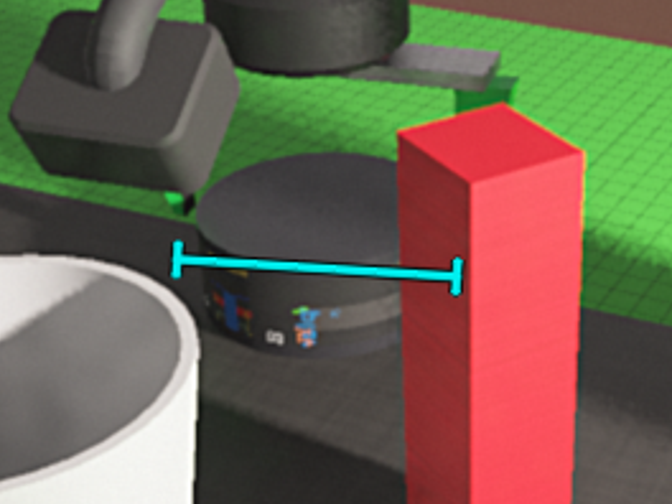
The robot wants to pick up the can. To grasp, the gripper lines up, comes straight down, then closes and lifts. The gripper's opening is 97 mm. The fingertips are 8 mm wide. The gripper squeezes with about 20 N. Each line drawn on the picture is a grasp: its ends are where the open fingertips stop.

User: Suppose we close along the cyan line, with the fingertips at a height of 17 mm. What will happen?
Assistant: It's held firmly, and lifts cleanly.
